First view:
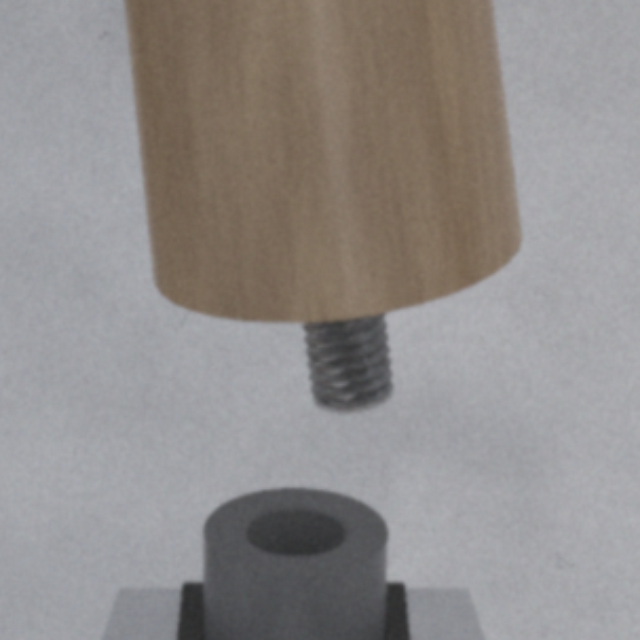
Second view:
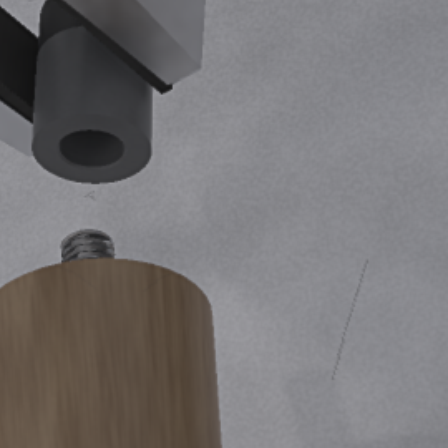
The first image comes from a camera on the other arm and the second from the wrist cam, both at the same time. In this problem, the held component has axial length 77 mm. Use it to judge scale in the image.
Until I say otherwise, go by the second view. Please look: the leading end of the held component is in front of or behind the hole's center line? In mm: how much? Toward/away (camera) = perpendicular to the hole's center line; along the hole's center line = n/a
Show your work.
The second view: tip at [87, 244], hole at [91, 150]
The first view: tip at [353, 397], hole at [295, 530]
Let g be the gap along the axis, d the offset away from the second view's camera, and s the offset to the right in the second view
s ≈ -0.1 mm
In the second view it looks 13.6 mm out along the axis: 0.82 g + 0.57 d = 13.6
In the first view it looks 5.2 mm across the axis (right is positive): 0.68 d - 0.73 s = 5.2
Solving: g = 11.3 mm, d = 7.5 mm
Answer: Behind, 7.5 mm

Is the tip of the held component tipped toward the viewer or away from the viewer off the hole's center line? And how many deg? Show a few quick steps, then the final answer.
If it were straight, the held component would be seen about 59° from end-on
It's seen about 54° from end-on
Its tail end leans 59 - 54 = 5° toward the viewer, so its tip points away from the viewer
Answer: Away, 5°

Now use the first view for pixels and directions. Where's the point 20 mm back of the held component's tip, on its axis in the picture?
[329, 194]

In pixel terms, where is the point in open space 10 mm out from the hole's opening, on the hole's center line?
[297, 433]

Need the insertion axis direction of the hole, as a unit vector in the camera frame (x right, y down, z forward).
[-0.01, 0.91, 0.41]

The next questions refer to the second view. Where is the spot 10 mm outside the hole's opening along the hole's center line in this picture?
[89, 208]

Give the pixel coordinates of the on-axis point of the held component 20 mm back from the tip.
[96, 360]

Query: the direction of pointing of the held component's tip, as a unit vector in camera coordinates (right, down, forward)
[-0.08, -0.85, 0.51]

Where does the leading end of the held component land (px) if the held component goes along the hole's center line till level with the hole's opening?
[89, 179]

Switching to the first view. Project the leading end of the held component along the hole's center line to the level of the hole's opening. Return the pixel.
[350, 503]
